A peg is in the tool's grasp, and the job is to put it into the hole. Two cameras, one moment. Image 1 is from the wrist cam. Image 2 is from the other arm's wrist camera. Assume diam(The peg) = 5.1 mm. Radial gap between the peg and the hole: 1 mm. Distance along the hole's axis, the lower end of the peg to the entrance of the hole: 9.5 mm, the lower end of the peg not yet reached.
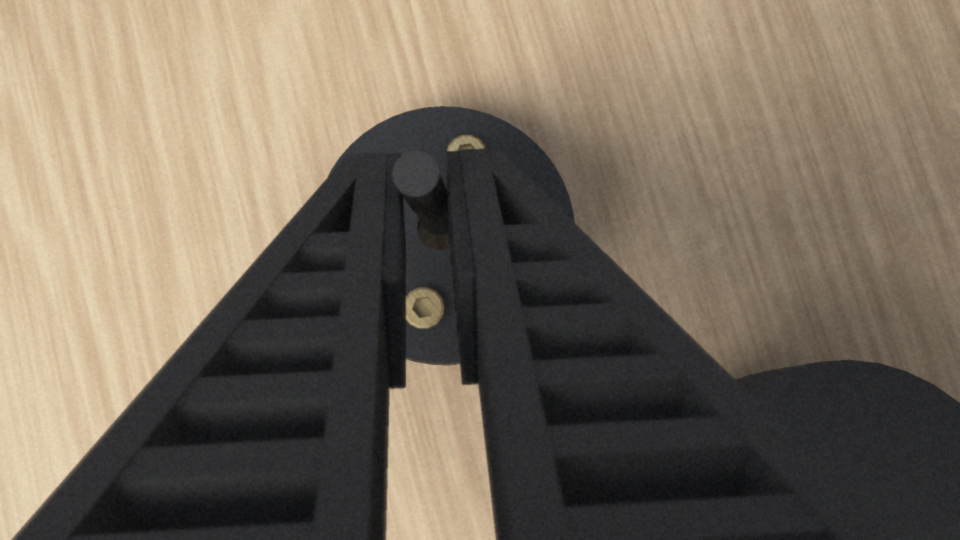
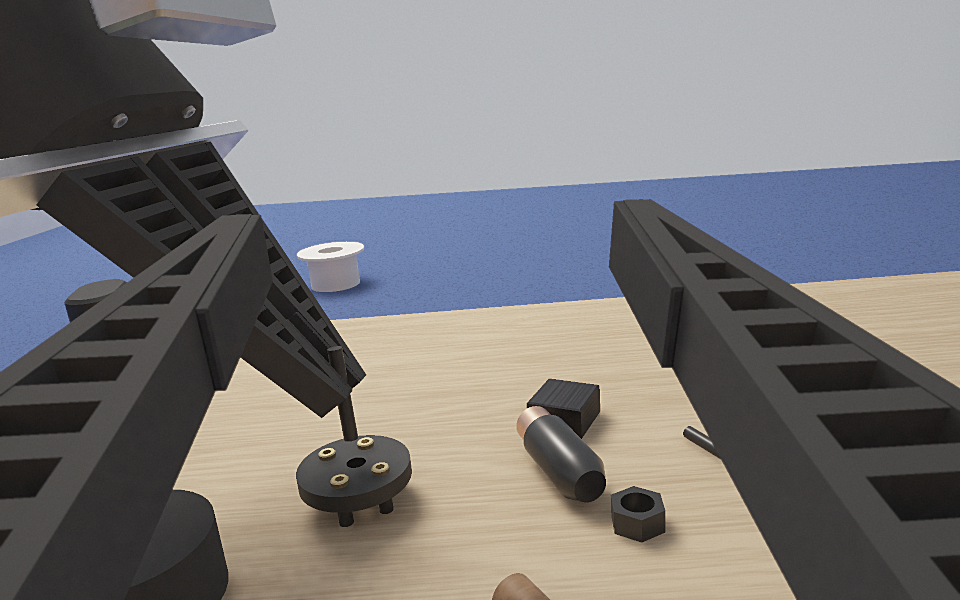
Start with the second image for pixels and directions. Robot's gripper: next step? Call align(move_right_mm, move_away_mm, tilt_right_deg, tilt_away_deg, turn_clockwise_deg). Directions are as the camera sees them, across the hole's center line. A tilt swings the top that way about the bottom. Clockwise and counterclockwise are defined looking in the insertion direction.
align(0.4, -0.4, 1, -6, 0)
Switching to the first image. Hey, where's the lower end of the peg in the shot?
(438, 218)
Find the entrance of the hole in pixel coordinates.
(439, 227)
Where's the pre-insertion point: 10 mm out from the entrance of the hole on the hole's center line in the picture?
(440, 213)
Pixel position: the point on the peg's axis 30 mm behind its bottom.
(418, 179)
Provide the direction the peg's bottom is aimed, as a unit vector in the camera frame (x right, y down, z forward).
[0.03, 0.09, 1.00]
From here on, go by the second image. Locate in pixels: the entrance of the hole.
(356, 462)
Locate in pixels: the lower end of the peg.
(351, 438)
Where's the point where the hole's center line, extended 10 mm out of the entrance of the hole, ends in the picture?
(352, 437)
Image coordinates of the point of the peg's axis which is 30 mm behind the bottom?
(336, 357)
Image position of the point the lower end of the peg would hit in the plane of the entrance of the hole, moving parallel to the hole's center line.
(354, 462)
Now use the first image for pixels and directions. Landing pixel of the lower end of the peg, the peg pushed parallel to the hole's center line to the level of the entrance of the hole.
(438, 231)
